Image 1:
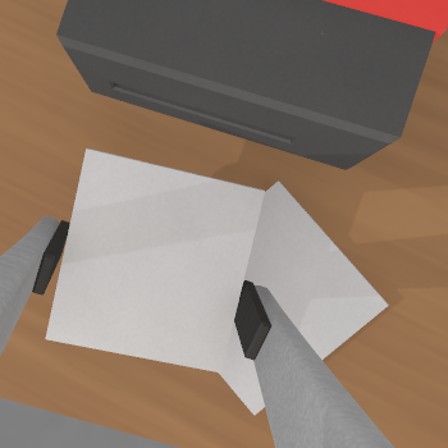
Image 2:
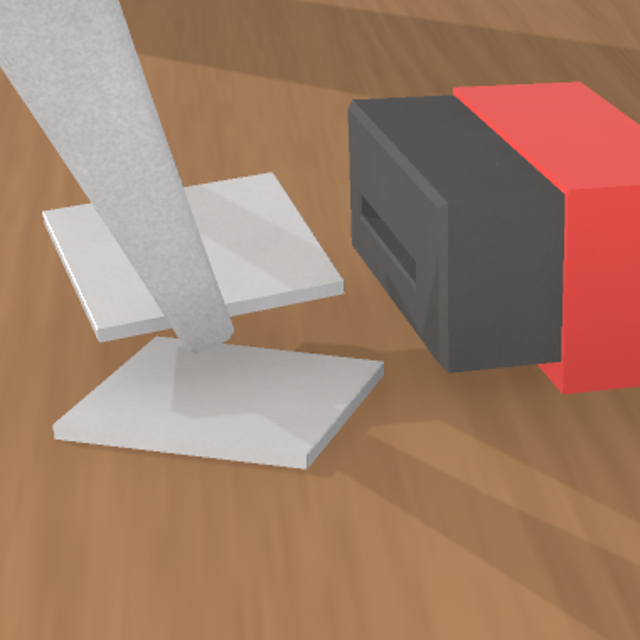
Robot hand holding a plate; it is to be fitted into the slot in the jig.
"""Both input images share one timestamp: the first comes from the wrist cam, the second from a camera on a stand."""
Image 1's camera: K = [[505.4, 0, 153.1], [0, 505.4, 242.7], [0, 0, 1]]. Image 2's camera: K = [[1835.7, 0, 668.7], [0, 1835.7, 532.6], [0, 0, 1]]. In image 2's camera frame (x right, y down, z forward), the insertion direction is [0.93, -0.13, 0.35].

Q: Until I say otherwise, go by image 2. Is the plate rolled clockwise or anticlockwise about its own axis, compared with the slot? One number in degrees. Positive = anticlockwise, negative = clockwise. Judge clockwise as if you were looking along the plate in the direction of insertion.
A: -12
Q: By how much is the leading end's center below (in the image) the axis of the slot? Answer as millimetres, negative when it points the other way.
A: -2.2
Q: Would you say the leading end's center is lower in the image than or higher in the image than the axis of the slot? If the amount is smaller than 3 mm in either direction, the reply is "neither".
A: neither
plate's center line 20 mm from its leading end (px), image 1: (155,262)
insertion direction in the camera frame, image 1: [0.32, -0.95, 0.00]
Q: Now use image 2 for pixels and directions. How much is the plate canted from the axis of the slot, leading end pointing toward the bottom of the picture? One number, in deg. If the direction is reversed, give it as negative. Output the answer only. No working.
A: -6
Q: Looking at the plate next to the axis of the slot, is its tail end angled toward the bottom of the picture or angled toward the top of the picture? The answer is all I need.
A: down
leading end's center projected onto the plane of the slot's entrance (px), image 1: (197,108)
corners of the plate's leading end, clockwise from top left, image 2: (273,171), (344,280), (345,293), (274,184)
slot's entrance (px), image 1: (200,112)
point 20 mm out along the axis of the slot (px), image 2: (271,246)
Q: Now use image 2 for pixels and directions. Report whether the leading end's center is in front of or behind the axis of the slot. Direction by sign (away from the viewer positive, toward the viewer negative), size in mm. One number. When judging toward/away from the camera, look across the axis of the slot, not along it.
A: 0.0
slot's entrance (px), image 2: (385,237)
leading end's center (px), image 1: (176,169)
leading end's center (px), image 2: (307,230)
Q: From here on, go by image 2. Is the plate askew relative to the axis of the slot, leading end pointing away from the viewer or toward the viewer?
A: away
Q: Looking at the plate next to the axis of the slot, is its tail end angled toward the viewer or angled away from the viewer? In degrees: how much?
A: 3° toward
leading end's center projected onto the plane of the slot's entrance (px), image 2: (384,225)
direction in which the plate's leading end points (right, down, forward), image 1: [0.22, -0.97, -0.07]
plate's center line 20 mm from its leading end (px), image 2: (193,251)
